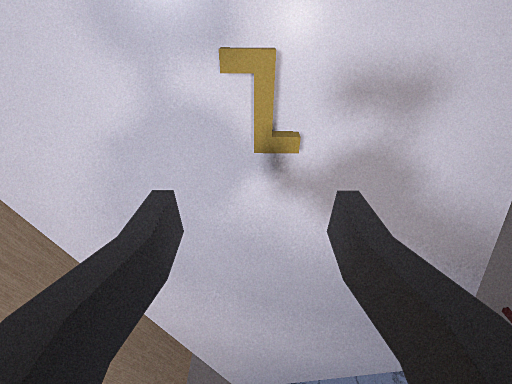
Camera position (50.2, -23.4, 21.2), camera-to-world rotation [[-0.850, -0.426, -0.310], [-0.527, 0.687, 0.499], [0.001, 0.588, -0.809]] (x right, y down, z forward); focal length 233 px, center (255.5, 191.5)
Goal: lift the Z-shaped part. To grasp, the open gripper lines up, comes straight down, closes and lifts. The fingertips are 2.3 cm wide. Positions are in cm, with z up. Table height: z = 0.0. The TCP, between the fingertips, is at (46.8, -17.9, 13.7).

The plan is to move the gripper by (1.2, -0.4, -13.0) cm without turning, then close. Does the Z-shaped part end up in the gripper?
Yes.

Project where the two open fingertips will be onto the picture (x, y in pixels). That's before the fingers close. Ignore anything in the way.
(208, 103) and (284, 103)
